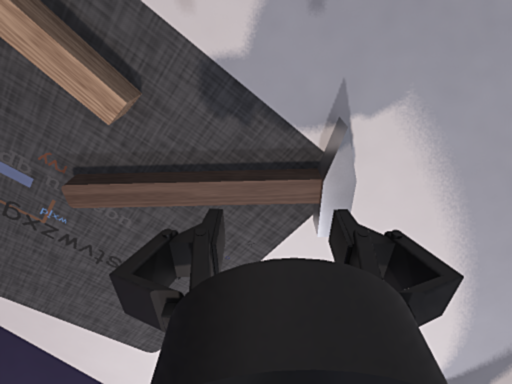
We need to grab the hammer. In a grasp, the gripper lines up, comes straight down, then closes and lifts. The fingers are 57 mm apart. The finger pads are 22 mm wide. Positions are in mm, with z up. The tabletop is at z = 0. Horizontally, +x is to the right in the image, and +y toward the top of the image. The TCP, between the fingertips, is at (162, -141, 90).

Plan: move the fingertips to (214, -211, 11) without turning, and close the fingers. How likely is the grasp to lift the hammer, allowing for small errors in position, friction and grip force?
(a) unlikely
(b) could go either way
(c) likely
c

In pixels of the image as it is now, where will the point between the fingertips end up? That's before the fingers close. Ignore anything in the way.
(327, 231)

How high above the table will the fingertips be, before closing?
11 mm
